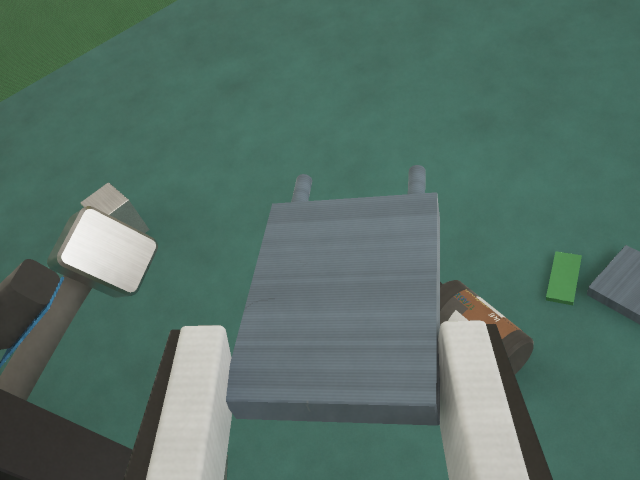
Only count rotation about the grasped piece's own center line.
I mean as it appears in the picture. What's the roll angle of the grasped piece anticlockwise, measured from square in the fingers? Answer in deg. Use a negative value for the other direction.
11

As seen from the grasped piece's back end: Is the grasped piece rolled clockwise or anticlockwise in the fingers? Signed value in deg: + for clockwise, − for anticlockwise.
-11

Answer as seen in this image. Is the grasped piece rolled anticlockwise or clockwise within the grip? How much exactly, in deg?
11° anticlockwise

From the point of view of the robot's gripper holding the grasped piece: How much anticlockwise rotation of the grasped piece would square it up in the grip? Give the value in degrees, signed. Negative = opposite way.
-11
